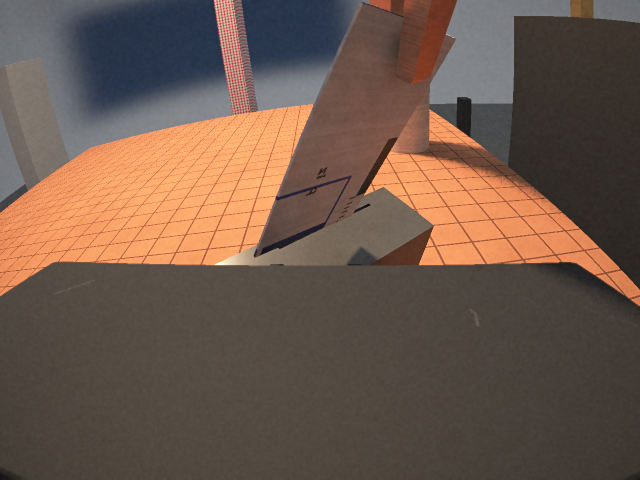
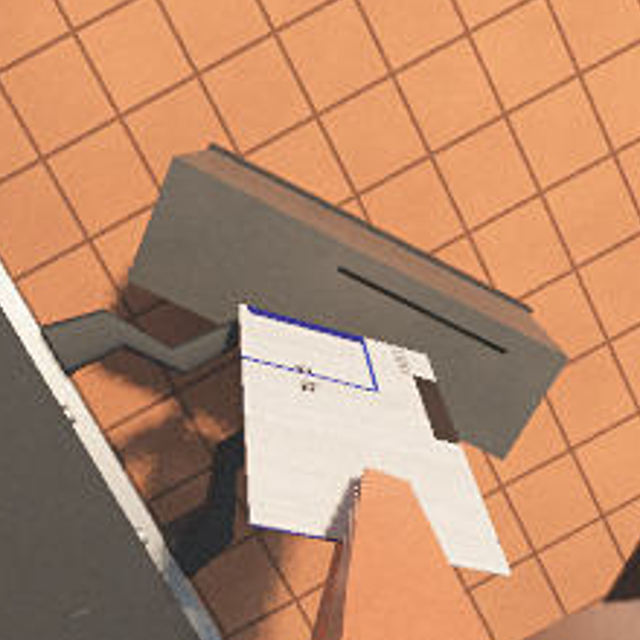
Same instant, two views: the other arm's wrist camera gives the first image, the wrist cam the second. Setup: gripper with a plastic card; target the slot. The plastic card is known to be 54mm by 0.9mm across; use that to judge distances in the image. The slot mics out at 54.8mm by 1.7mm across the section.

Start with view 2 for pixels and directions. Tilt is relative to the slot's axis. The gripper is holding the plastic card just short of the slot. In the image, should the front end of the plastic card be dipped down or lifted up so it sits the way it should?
down
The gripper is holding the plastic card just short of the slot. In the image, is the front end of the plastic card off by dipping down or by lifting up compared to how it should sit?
up
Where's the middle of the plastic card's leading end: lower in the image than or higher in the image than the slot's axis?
lower
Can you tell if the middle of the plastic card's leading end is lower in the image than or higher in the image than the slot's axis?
lower
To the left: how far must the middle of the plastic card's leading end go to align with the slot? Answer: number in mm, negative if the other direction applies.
-25.0
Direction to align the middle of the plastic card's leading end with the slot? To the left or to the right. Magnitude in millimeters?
25.0 mm right
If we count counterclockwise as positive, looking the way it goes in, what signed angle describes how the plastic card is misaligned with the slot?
6.5°
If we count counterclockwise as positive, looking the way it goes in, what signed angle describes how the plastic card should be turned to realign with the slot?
-6.5°
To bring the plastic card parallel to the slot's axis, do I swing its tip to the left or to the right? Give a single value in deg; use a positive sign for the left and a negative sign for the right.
-7.8
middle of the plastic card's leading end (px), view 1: (308, 233)
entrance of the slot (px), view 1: (327, 224)
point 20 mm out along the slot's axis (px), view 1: (331, 190)
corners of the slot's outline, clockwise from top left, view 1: (278, 246), (367, 203), (370, 205), (280, 248)
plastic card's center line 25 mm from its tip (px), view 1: (333, 185)
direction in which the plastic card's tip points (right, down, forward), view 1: [-0.37, 0.65, 0.66]
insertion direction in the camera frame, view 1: [-0.08, 0.70, 0.71]
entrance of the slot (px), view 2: (424, 311)
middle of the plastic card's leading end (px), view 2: (335, 331)
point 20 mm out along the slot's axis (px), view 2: (429, 327)
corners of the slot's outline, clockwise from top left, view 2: (342, 267), (506, 349), (503, 354), (339, 272)
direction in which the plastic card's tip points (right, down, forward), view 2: [-0.10, -0.64, 0.76]
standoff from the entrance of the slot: 16.0 mm
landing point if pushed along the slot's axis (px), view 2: (336, 318)
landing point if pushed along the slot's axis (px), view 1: (306, 261)
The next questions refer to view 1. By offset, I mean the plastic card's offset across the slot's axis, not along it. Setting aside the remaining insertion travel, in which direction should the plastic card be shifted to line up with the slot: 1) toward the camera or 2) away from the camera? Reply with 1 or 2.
2
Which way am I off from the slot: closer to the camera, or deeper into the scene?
Closer to the camera.
